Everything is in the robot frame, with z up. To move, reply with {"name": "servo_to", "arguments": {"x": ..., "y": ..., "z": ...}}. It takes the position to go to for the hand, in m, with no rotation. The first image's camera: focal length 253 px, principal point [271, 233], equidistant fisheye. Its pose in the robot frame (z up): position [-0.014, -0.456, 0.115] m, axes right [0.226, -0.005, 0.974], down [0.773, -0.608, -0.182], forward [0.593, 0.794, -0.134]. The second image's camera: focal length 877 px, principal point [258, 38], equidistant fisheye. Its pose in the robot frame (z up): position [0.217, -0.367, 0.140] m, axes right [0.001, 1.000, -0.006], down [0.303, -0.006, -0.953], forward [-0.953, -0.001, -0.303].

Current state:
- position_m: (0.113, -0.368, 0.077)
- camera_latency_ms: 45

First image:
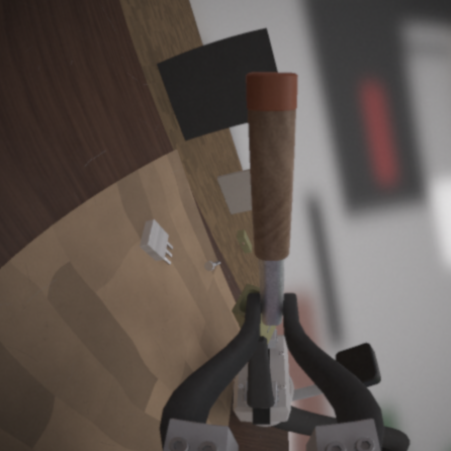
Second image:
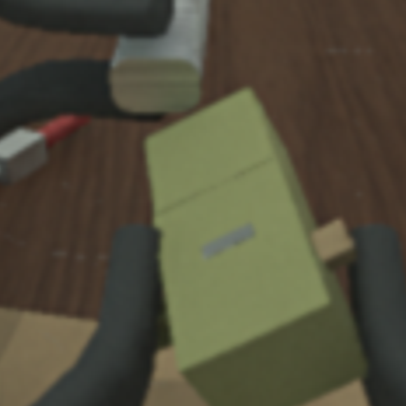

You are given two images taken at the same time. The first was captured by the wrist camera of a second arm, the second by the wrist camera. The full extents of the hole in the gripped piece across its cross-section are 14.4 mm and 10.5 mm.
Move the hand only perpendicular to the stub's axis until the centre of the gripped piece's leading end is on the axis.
{"name": "servo_to", "arguments": {"x": 0.115, "y": -0.377, "z": 0.087}}

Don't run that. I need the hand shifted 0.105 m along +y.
{"name": "servo_to", "arguments": {"x": 0.113, "y": -0.263, "z": 0.077}}
